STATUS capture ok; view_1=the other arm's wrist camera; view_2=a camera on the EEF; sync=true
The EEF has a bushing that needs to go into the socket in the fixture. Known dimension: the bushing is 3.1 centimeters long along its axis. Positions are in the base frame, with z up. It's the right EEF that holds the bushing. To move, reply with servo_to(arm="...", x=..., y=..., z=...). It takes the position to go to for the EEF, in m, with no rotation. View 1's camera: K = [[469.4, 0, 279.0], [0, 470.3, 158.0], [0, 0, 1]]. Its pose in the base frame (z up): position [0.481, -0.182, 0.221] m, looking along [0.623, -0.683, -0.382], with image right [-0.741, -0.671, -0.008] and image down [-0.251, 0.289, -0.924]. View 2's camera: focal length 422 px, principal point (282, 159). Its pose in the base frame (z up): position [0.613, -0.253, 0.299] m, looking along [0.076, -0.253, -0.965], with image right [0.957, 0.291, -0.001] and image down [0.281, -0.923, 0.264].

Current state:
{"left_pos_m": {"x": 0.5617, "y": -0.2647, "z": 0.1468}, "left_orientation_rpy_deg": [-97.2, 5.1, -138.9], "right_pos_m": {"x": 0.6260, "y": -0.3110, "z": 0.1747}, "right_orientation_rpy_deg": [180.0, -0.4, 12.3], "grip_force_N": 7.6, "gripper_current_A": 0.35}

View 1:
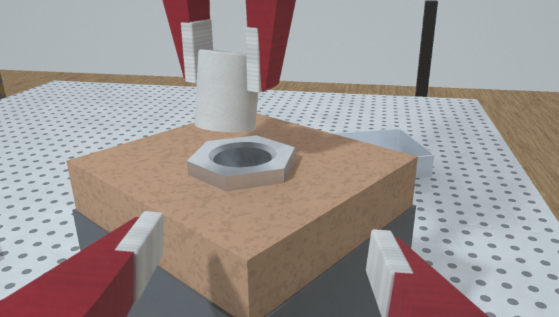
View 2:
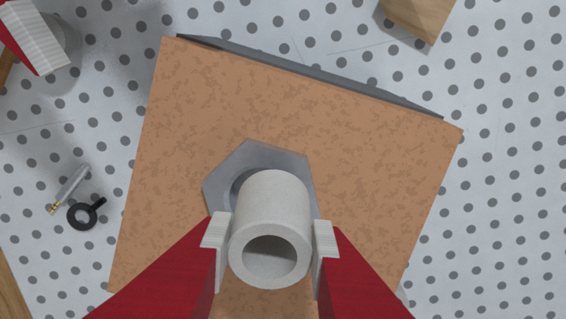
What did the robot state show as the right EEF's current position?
{"x": 0.6260, "y": -0.3110, "z": 0.1747}
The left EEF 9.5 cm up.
servo_to(arm="left", x=0.5617, y=-0.2647, z=0.2418)
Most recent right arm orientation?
[180.0, -0.4, 12.3]
